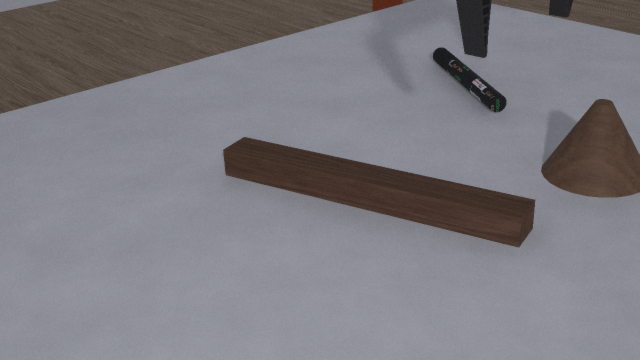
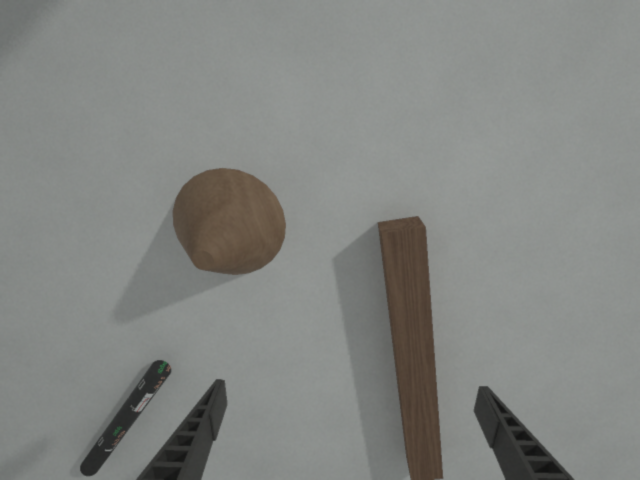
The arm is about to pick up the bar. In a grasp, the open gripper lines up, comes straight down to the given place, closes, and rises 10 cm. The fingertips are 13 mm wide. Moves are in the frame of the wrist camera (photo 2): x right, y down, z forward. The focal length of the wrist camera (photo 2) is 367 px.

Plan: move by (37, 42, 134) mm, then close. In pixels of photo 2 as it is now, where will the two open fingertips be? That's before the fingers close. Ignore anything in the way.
(320, 374) and (449, 377)

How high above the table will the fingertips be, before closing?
8 mm

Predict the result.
It's held firmly, and lifts cleanly.

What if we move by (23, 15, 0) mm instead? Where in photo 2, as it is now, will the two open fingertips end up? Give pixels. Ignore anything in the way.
(284, 430) and (534, 437)

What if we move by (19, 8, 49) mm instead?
(285, 368) and (471, 373)

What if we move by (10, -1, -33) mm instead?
(232, 432) and (556, 441)

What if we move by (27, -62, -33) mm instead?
(287, 234) and (613, 240)

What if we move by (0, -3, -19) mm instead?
(212, 406) and (500, 414)

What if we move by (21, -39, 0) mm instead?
(278, 292) and (528, 297)

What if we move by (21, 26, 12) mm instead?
(282, 441) and (512, 448)

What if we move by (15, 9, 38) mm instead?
(276, 378) and (473, 383)
